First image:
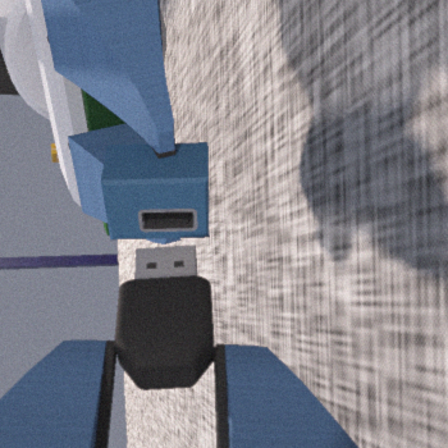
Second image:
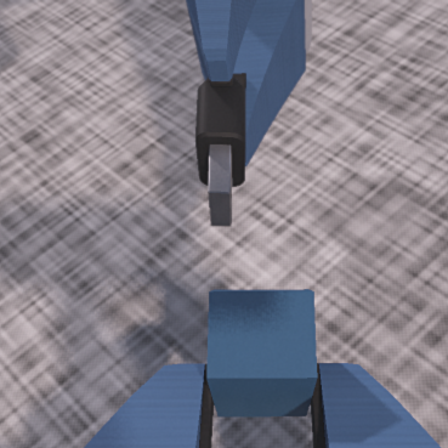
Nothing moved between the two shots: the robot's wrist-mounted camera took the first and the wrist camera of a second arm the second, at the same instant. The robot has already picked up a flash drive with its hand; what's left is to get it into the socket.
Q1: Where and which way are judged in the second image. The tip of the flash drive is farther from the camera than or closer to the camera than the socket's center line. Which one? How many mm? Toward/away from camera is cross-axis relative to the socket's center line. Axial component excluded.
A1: 1.6 mm farther

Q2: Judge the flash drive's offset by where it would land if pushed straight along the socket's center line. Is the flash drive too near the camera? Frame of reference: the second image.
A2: No

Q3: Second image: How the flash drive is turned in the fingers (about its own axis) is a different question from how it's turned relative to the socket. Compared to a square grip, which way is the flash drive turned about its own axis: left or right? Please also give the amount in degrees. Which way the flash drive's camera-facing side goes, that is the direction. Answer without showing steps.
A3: 7° right

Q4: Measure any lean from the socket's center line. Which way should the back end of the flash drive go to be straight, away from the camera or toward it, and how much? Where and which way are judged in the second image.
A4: Toward the camera, 2 degrees.
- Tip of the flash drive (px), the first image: (166, 254)
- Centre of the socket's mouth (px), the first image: (168, 220)
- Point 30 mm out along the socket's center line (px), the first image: (162, 308)
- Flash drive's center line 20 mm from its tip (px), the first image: (165, 326)
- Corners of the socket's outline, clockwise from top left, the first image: (141, 212), (193, 211), (194, 228), (143, 229)
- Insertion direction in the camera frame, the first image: [0.02, -0.74, 0.68]
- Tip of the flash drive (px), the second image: (220, 210)
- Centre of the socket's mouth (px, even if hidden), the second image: (275, 322)
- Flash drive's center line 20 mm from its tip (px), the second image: (222, 133)
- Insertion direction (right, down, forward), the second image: [0.01, 0.94, -0.33]
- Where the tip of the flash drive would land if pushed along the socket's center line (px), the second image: (217, 325)
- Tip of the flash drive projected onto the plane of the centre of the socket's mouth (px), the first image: (170, 181)
